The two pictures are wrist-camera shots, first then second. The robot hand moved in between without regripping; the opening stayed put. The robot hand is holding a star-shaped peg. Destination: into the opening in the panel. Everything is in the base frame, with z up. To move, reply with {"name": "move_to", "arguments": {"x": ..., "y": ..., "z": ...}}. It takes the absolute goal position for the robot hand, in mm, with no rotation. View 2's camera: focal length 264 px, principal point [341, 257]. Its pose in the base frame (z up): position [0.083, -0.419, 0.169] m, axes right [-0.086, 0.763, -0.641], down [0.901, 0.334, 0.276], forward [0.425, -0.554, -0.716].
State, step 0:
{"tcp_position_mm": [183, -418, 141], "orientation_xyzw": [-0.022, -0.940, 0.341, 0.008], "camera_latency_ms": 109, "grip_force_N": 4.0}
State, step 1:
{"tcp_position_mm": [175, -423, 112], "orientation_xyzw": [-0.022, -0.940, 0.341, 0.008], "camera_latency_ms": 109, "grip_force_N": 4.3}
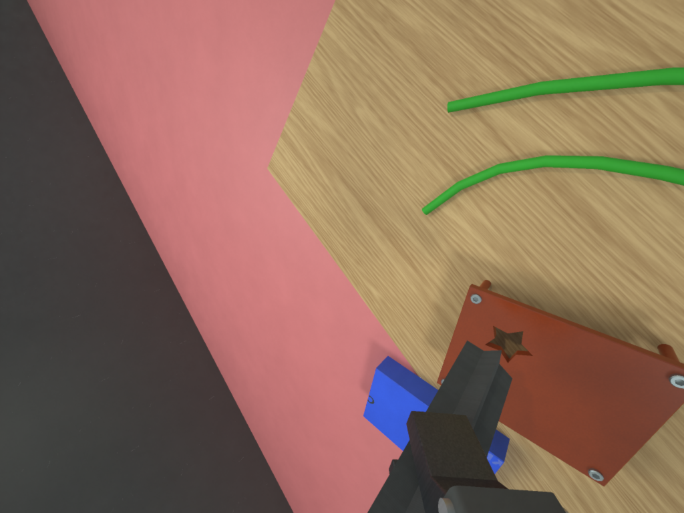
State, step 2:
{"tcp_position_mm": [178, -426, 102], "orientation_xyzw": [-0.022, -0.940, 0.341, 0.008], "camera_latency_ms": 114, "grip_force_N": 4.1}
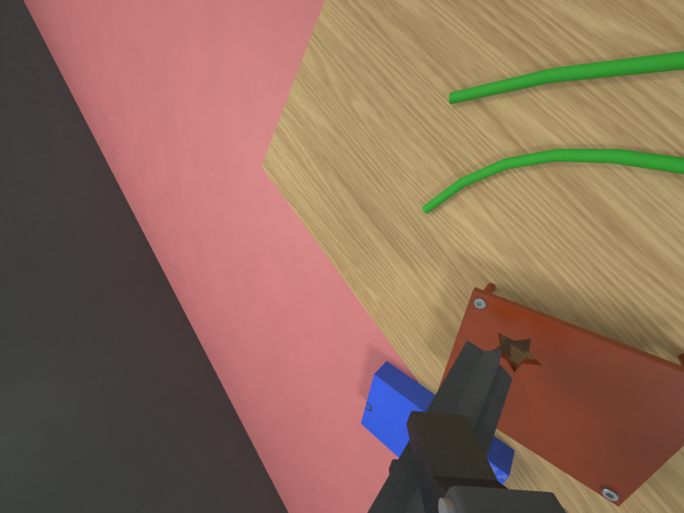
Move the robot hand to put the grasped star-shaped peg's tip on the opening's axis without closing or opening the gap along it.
{"name": "move_to", "arguments": {"x": 185, "y": -416, "z": 102}}
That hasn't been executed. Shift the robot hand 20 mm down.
{"name": "move_to", "arguments": {"x": 178, "y": -426, "z": 82}}
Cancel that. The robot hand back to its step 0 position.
{"name": "move_to", "arguments": {"x": 183, "y": -418, "z": 141}}
